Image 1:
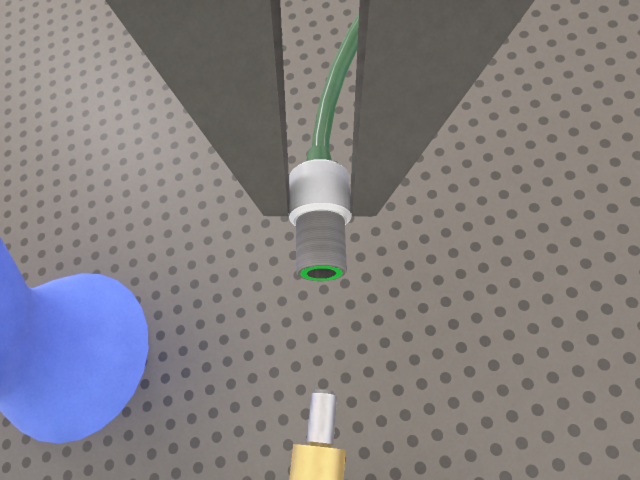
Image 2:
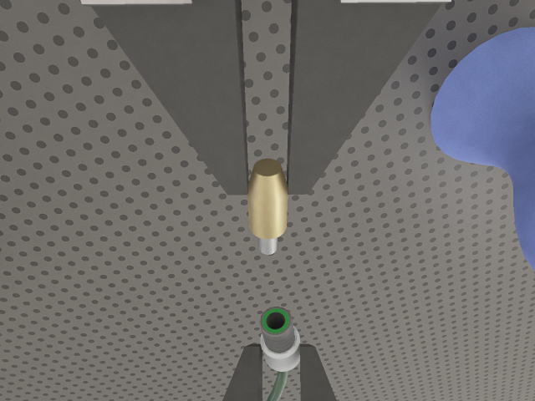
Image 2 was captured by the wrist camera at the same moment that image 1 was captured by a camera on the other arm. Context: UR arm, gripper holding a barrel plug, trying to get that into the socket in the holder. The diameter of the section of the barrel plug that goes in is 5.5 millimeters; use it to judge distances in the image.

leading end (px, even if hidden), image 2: [268, 249]

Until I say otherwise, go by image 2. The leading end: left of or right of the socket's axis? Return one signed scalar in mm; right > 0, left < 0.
2.3

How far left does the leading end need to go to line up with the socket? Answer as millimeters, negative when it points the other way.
2.3
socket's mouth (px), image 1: [321, 273]
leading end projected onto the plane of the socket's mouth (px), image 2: [276, 289]
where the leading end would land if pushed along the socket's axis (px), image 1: [322, 291]

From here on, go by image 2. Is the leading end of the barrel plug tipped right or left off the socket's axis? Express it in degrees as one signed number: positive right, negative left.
-7

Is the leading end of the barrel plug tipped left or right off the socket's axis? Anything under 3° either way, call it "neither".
left
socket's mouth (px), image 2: [275, 320]

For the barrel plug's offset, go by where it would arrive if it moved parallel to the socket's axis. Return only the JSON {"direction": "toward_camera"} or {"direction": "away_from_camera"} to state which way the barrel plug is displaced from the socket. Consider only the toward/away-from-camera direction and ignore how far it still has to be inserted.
{"direction": "away_from_camera"}

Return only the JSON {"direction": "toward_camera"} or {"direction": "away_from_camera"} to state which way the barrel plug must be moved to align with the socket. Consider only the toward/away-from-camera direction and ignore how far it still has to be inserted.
{"direction": "toward_camera"}
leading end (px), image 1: [324, 390]
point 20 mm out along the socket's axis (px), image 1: [323, 371]
